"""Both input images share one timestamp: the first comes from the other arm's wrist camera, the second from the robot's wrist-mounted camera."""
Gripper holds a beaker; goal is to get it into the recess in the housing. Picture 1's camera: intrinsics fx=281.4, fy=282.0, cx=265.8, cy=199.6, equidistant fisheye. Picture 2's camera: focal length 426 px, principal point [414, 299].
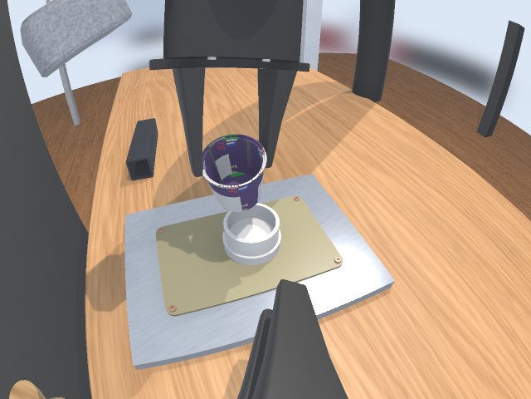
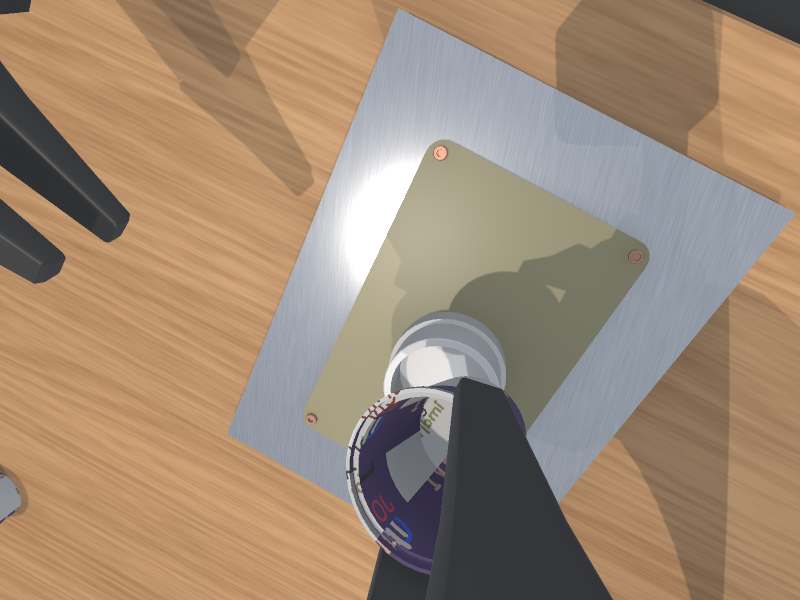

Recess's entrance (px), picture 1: [251, 221]
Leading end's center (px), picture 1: [238, 191]
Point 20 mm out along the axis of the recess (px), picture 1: [250, 202]
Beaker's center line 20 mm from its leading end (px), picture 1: [235, 176]
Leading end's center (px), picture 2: [469, 431]
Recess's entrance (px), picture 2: [440, 394]
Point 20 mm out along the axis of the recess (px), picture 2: [432, 422]
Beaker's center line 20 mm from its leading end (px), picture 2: [451, 452]
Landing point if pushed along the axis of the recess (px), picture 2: [474, 395]
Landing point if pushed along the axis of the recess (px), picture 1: [239, 213]
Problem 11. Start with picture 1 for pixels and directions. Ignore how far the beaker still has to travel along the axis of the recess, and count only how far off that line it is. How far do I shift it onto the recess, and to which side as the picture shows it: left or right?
9.0 mm to the right
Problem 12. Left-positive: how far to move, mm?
-9.0 mm
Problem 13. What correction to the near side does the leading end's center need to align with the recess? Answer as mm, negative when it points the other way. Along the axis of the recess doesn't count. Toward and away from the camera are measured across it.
+9.1
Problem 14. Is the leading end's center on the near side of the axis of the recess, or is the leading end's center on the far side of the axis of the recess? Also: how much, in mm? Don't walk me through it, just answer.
9.1 mm to the far side
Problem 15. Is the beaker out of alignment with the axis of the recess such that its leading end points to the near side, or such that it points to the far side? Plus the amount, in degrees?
18 degrees to the far side
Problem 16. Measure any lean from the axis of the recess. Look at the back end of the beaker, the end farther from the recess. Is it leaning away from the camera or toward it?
Toward it
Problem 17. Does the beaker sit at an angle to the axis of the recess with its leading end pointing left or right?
Right
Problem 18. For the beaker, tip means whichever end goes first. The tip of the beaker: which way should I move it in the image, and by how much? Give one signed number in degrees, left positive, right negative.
3°
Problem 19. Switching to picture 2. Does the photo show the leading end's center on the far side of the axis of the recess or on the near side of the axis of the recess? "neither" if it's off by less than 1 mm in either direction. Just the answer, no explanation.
Near side
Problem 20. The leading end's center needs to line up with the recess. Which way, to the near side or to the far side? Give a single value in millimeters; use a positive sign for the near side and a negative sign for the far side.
-2.5
